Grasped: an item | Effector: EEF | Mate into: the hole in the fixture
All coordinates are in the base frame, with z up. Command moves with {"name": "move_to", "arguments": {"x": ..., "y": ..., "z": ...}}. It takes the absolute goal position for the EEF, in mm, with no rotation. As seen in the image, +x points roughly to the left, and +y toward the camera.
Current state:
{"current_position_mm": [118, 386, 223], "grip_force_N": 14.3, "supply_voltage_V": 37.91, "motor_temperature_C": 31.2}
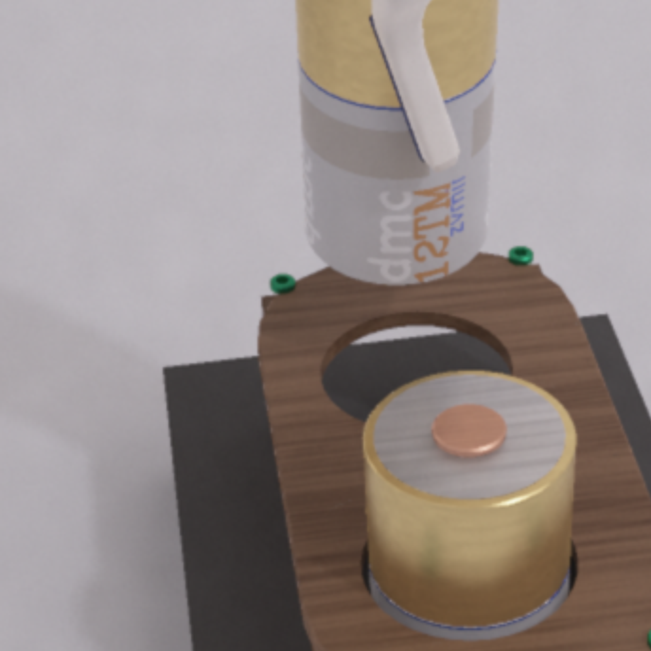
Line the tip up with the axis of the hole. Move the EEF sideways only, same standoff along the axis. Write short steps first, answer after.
Now at [118, 386, 223]
Move by [-1, 8, 0]
x: 118 - 1 = 117
y: 386 + 8 = 394
z: 223 + 0 = 223
Final answer: {"name": "move_to", "arguments": {"x": 117, "y": 394, "z": 223}}
